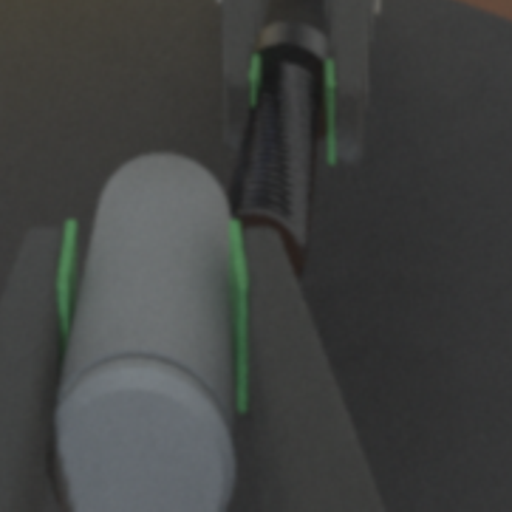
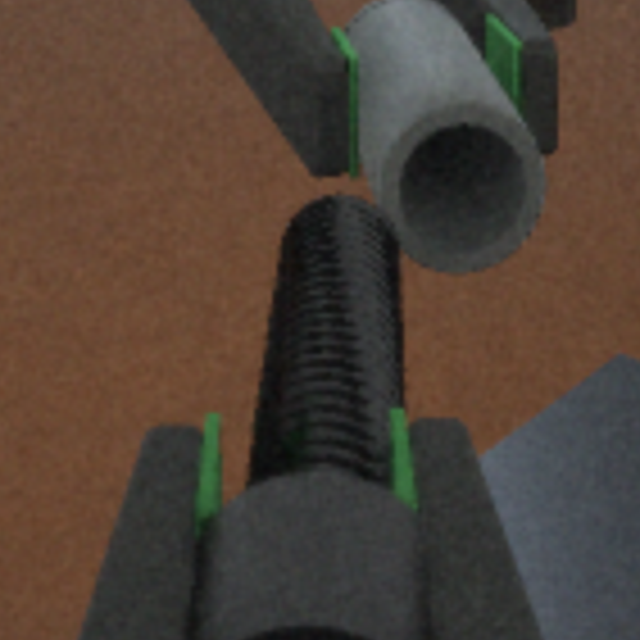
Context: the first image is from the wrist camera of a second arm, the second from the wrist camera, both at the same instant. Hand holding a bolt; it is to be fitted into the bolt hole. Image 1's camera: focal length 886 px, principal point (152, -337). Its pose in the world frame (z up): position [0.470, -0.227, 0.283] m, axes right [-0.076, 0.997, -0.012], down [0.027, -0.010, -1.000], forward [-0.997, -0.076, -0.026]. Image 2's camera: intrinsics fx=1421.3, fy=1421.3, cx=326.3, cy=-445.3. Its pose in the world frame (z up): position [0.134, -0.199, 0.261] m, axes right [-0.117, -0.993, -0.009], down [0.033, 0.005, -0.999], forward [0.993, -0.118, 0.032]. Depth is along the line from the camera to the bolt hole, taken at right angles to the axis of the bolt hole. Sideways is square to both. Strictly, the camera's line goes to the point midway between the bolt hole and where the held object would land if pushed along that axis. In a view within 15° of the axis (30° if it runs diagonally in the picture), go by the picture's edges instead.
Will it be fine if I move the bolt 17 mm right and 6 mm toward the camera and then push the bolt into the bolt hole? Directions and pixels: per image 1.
Not yet. That move goes the wrong way. Swing the bolt's back end 9.0° left, pivoting on its tip. Shift the bolt 17 mm left and 6 mm toward the camera. Then guide it straight in.
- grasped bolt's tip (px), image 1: (259, 255)
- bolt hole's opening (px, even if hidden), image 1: (164, 218)
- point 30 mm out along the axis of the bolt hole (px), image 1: (173, 127)
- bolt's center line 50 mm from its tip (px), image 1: (284, 117)
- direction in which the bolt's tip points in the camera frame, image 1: [-0.23, -0.02, -0.97]
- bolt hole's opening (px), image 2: (462, 188)
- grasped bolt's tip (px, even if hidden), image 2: (340, 251)
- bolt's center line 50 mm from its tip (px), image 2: (324, 521)
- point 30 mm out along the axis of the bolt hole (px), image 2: (520, 307)
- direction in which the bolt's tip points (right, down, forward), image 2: [0.04, -0.02, 1.00]
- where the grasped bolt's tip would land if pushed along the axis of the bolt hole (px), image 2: (338, 246)
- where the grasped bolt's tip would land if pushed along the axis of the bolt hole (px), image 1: (260, 260)

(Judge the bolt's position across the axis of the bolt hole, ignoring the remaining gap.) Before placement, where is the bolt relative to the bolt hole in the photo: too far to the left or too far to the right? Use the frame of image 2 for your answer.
It's too far to the left.

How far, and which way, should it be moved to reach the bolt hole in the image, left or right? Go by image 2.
18 mm right
